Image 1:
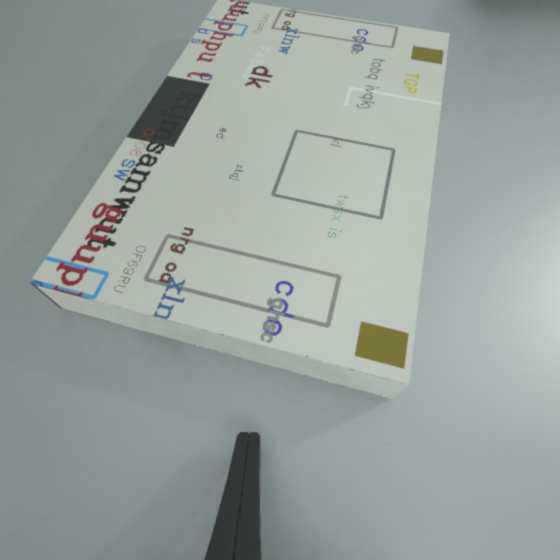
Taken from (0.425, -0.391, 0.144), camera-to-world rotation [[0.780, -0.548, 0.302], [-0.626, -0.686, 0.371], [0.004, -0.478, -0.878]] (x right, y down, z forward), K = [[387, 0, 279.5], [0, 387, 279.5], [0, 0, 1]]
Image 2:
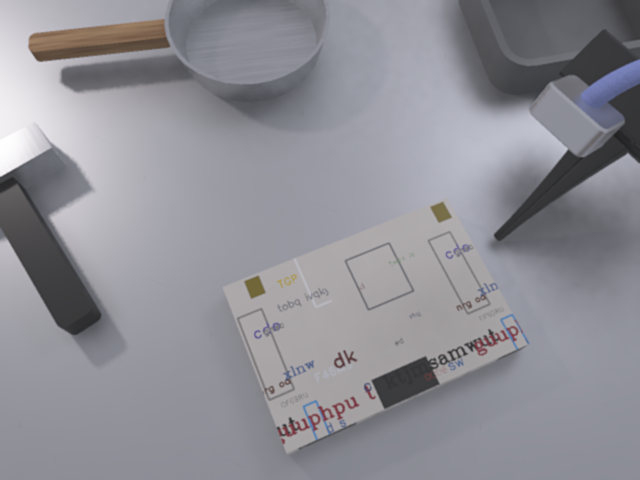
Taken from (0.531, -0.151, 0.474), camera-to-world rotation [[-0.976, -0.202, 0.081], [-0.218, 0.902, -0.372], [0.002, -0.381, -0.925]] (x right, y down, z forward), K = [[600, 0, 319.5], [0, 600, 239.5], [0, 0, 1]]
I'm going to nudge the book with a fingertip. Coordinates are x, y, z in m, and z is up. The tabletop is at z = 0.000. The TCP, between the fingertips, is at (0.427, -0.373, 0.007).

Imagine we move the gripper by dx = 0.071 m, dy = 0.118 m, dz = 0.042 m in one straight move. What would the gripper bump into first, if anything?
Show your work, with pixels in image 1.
Path of the gripper's tip: (249, 437) to (210, 62)
Height above the table: 0.007 m to 0.049 m
After 0.028 m, a finger hits the book at (248, 345).
Answer: The book
